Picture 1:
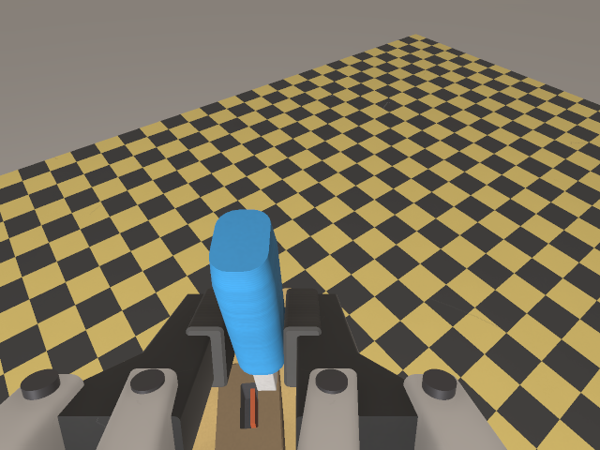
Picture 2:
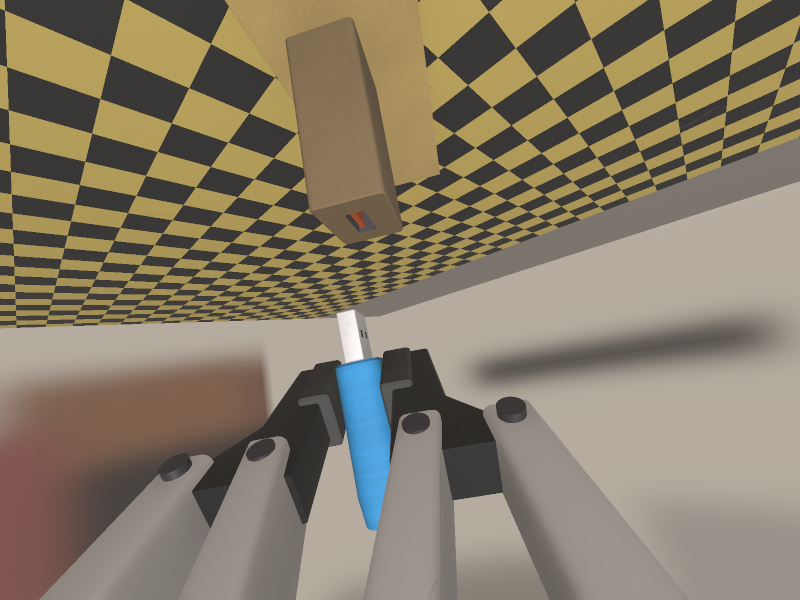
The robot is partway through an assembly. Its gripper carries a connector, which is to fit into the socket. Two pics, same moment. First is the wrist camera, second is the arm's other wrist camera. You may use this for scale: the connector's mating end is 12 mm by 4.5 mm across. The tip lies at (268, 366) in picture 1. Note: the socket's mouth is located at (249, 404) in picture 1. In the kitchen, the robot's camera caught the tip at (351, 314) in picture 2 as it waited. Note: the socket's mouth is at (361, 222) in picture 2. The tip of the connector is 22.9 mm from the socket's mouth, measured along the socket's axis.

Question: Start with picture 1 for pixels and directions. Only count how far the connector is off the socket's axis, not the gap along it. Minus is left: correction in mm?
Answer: -6.8 mm
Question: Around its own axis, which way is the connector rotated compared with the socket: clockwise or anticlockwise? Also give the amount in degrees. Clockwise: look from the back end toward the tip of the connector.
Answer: 5 deg clockwise
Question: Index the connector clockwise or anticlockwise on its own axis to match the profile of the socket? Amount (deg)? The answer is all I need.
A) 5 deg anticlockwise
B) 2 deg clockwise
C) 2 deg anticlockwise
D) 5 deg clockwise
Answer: A
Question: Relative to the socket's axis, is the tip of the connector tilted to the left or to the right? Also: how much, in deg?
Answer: 2 deg right
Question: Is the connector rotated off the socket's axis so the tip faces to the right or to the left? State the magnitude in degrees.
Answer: 2 deg right
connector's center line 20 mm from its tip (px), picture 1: (259, 324)
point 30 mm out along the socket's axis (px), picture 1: (237, 356)
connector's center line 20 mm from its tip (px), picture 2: (366, 394)
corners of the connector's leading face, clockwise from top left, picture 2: (335, 312), (354, 308), (364, 315), (348, 318)
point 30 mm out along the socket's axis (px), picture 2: (381, 336)
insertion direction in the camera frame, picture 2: [-0.18, -0.97, 0.18]
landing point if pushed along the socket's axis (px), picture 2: (337, 229)
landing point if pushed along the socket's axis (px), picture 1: (272, 401)
